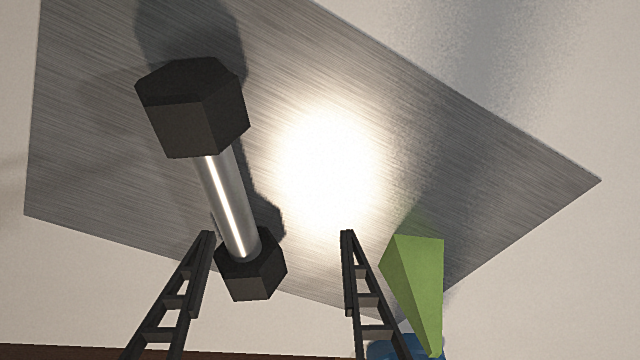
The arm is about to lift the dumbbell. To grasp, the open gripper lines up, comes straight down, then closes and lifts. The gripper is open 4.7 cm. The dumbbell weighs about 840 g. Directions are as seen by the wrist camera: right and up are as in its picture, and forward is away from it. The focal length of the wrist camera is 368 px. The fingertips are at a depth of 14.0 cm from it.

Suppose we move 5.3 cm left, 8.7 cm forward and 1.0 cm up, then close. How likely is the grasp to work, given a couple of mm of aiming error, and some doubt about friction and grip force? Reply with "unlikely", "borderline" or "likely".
borderline

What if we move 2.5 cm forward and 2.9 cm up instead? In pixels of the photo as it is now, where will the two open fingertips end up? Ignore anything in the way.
(232, 161) and (336, 160)

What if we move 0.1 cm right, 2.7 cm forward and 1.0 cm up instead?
(235, 203) and (339, 202)

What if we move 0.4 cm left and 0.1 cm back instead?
(205, 235) and (330, 234)

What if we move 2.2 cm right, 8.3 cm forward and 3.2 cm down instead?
(290, 267) and (368, 267)

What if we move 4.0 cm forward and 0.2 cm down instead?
(239, 226) and (335, 225)

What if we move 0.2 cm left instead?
(211, 235) and (334, 234)

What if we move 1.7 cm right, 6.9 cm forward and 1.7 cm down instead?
(280, 247) and (363, 246)

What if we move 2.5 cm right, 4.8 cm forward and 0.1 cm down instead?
(290, 222) and (383, 222)
